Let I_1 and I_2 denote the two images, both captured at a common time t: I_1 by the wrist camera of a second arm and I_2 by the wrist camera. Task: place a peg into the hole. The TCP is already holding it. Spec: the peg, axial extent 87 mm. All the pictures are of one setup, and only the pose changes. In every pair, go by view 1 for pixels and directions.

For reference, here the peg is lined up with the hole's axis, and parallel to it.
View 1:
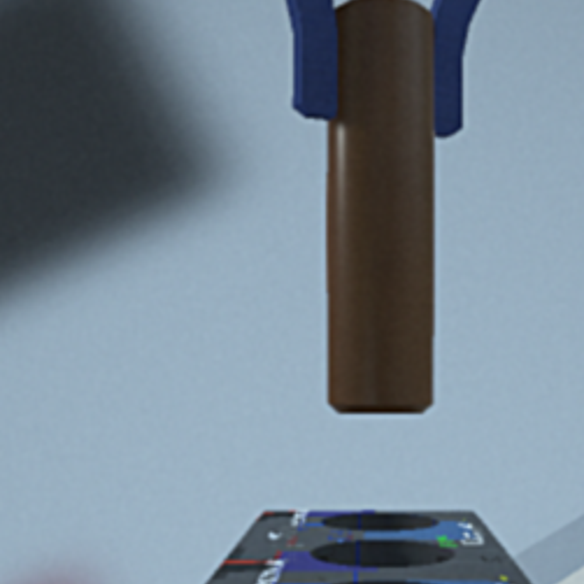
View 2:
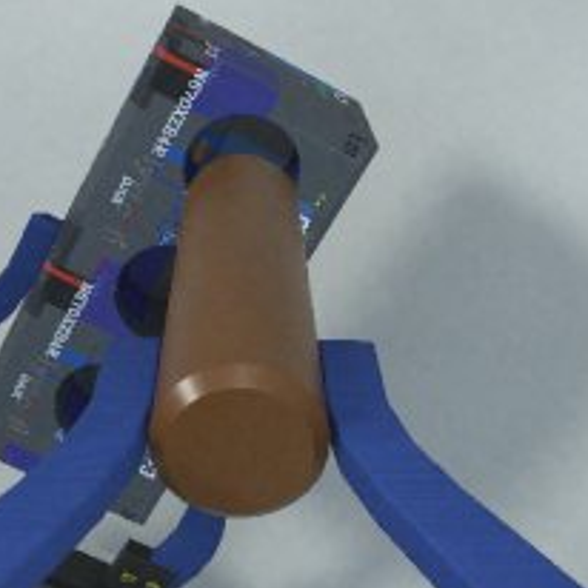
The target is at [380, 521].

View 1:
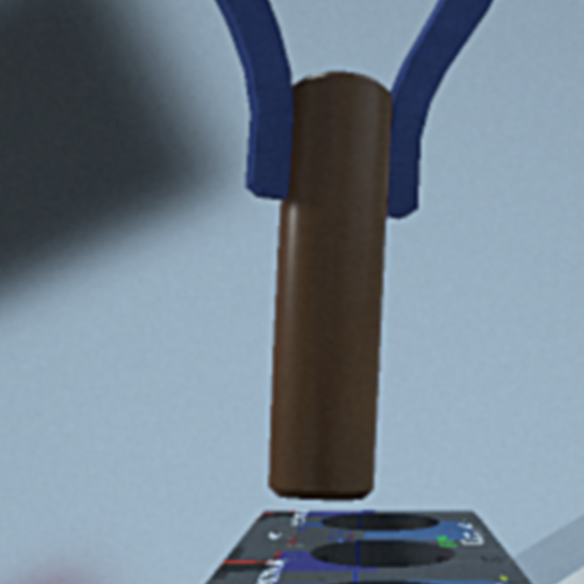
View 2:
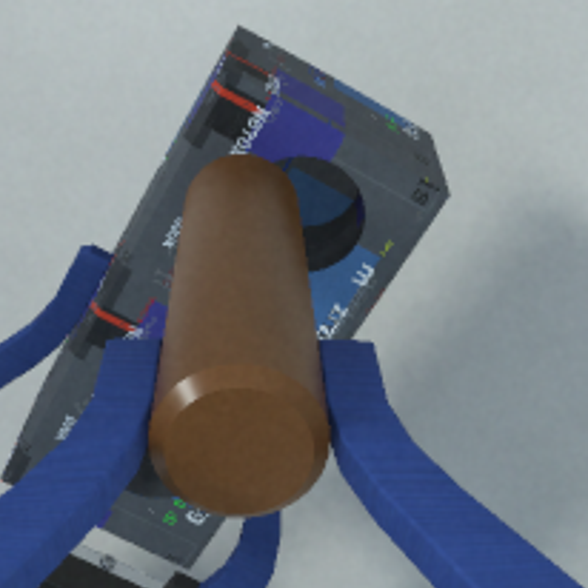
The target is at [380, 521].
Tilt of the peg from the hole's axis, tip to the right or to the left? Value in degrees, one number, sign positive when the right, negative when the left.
-3
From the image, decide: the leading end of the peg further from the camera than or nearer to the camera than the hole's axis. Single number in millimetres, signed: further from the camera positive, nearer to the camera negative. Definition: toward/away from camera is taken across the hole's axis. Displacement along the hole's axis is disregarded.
-2
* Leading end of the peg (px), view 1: [320, 497]
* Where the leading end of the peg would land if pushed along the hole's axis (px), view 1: [321, 523]

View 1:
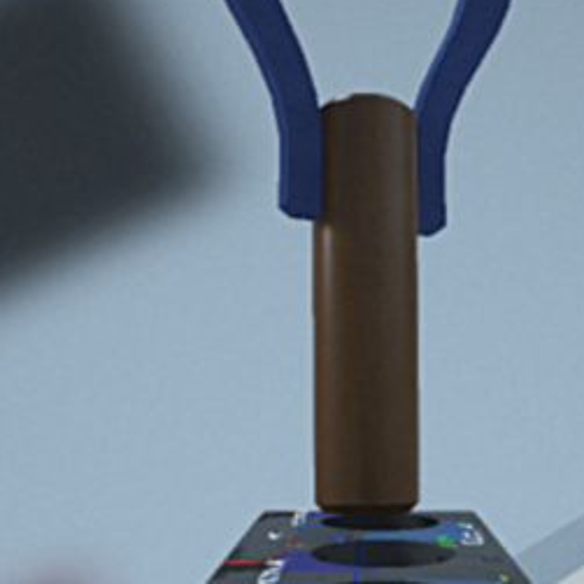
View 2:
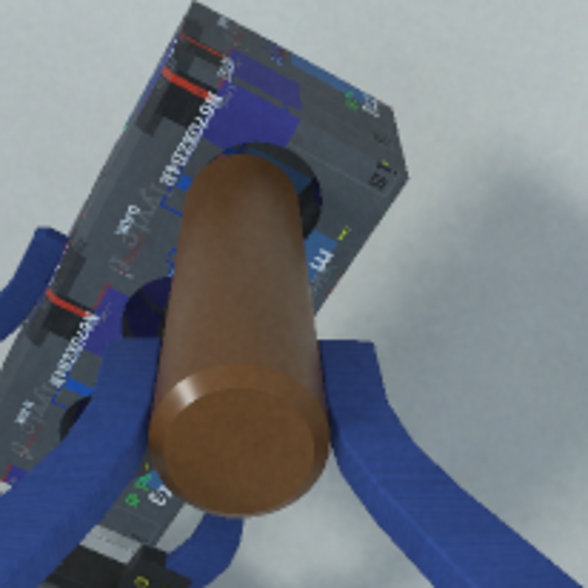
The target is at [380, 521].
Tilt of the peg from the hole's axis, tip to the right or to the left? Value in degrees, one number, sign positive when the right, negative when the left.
0
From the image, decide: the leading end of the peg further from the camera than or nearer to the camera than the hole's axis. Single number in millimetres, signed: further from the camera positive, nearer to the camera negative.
-1
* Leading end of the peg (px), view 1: [366, 512]
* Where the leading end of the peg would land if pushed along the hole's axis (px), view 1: [366, 522]

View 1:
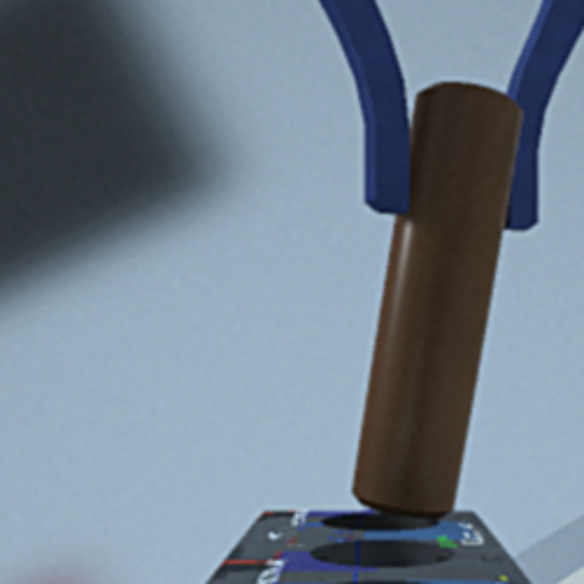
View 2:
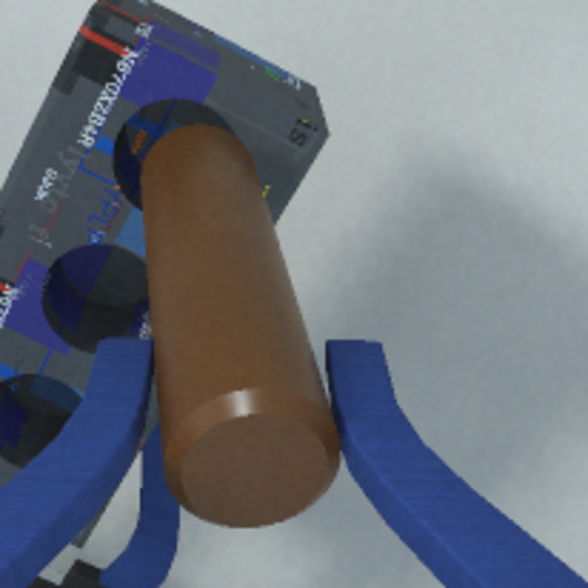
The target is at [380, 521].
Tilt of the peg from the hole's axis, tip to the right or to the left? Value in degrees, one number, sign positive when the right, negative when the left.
-9
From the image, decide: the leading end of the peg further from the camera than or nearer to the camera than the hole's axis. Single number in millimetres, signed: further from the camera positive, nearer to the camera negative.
0
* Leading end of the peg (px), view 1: [401, 508]
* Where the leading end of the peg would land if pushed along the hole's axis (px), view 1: [401, 521]
